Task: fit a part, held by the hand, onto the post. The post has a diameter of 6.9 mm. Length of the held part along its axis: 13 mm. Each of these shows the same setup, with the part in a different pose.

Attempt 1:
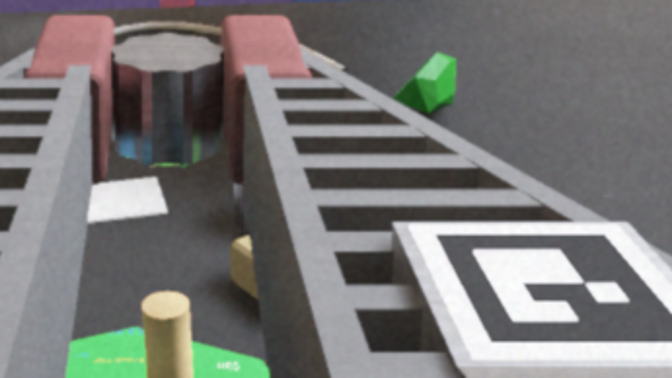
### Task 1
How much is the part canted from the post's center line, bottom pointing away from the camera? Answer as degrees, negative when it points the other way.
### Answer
2
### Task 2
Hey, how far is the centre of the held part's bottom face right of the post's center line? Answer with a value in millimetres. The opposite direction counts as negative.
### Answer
2
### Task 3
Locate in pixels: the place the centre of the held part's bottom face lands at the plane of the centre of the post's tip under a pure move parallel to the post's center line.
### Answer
(177, 314)

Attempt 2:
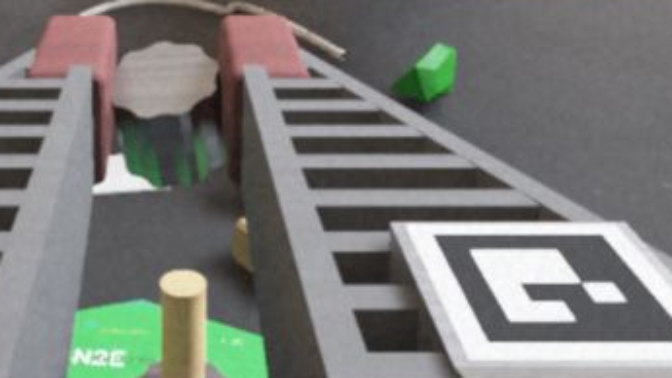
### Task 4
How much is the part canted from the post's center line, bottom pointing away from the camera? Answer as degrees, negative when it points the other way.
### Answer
20
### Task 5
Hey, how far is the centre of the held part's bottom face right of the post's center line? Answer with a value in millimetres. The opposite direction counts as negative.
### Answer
-1
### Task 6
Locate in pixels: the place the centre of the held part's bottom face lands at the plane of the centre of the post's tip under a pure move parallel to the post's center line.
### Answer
(175, 295)

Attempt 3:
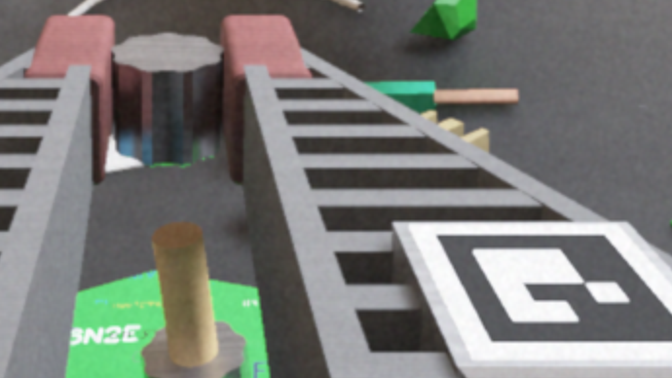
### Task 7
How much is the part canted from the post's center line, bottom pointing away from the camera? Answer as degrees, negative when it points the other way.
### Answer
1
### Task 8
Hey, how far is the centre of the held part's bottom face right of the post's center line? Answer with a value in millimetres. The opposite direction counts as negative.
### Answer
0
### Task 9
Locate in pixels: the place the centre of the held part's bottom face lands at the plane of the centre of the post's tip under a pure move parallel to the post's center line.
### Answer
(178, 218)

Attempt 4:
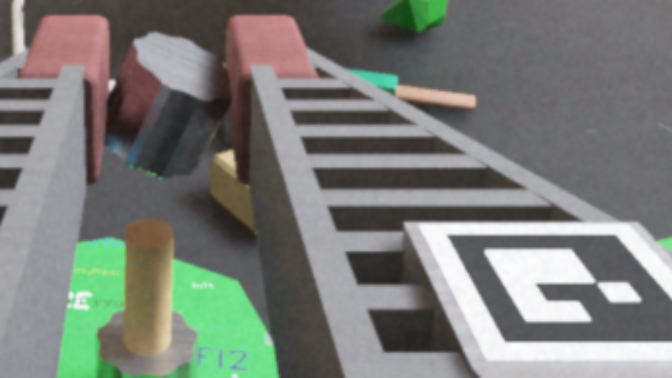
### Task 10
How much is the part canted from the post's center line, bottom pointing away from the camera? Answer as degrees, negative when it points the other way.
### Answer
4
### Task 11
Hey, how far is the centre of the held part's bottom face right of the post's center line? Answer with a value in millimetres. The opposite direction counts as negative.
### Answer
0
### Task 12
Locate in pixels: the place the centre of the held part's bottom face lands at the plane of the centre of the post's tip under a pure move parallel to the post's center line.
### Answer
(146, 221)

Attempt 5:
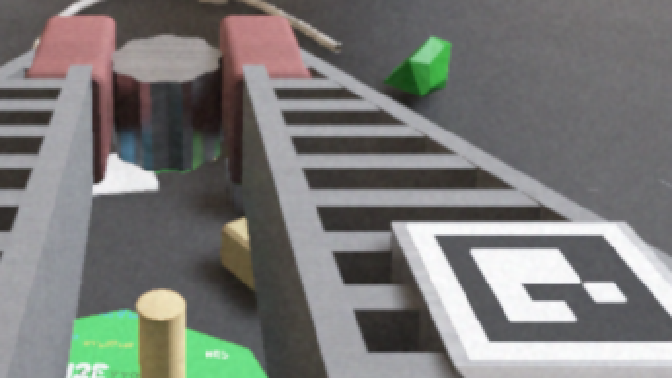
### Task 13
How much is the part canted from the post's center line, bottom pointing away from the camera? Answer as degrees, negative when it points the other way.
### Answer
3
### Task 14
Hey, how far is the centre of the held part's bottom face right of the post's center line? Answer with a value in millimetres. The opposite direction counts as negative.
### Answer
1
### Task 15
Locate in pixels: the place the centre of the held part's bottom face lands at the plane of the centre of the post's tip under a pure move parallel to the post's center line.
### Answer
(169, 308)

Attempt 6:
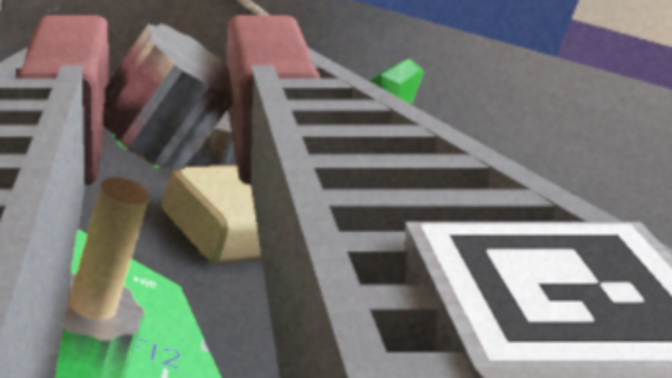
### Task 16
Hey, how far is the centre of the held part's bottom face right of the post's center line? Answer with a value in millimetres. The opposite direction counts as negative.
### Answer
0
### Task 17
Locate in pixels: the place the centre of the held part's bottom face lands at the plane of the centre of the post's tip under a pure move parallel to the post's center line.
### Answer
(127, 182)

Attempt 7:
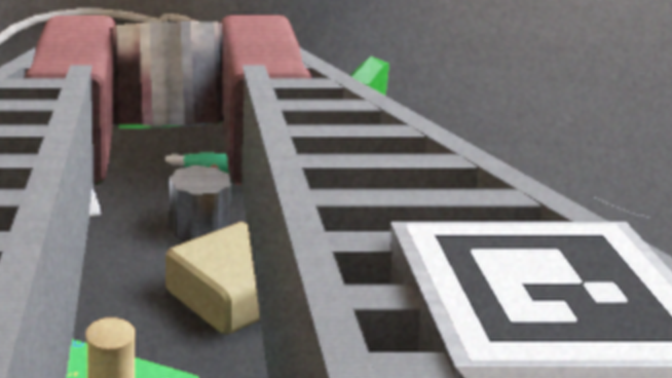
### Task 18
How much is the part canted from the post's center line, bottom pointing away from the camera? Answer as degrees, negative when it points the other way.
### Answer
-21
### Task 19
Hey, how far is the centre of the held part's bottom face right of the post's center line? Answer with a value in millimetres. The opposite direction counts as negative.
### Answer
8
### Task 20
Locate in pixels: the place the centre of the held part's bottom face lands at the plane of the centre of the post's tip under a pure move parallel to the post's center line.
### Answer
(166, 334)

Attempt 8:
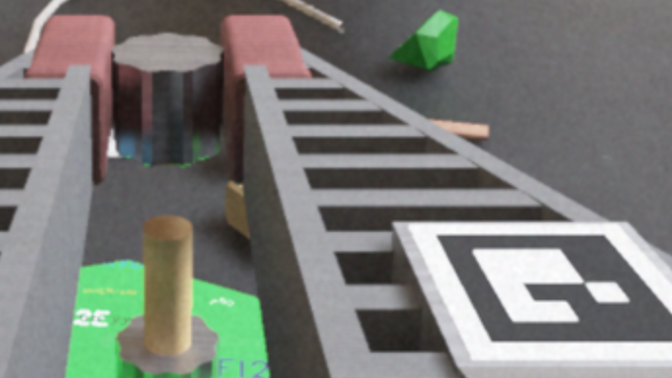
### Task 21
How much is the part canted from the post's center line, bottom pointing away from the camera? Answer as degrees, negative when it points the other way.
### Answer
0
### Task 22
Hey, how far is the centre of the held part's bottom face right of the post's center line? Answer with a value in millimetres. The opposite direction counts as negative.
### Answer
0
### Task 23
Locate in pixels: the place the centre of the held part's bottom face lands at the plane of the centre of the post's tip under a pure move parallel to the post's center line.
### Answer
(167, 227)
